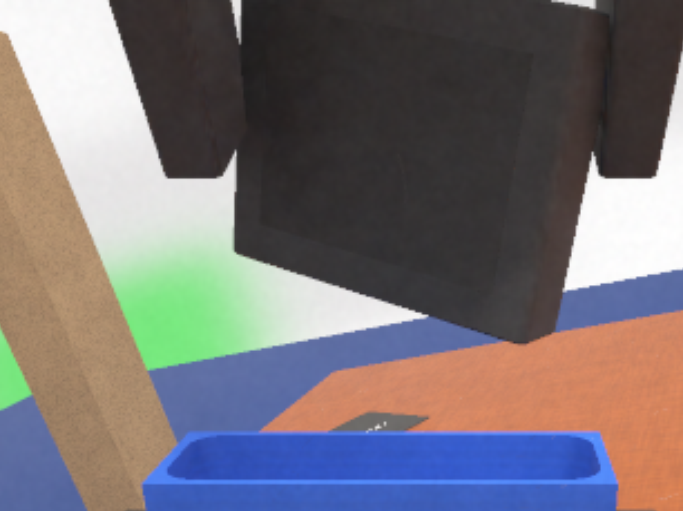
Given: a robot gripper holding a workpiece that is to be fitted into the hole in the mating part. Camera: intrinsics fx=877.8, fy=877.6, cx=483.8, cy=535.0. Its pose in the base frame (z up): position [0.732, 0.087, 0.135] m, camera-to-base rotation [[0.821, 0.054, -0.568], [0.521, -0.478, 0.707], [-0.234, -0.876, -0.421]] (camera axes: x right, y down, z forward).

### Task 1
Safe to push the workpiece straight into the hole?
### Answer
No. Swing the workpiece's back end 9° left and 4° to the far side, pivoting on its leading end. Turn it 28° counterclockwise, as seen from its back end. Move the workpiece 20.0 mm to the near side. Then push it straight in.
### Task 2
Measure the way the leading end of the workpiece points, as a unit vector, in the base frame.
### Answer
[-0.36, -0.17, -0.92]
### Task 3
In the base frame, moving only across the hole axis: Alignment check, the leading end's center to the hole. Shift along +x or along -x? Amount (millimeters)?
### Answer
11.6 mm +x
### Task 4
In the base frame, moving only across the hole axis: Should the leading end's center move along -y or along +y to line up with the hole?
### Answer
-y
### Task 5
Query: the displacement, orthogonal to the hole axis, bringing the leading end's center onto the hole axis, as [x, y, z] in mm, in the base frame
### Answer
[11.6, -16.3, -0.3]
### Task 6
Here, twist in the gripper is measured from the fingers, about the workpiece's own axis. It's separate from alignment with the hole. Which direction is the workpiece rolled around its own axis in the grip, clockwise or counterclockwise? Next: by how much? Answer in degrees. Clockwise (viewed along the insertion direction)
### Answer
29° clockwise
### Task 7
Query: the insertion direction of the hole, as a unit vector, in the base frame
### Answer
[-0.20, -0.12, -0.97]
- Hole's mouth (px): (387, 455)
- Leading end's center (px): (387, 291)
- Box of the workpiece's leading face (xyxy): [228, 245, 558, 347]
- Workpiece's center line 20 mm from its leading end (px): (406, 130)
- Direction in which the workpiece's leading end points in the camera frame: [-0.17, 0.86, 0.47]
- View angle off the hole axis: 69°
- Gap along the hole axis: 16.0 mm
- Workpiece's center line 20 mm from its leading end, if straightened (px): (380, 127)
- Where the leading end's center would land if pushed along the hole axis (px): (393, 406)
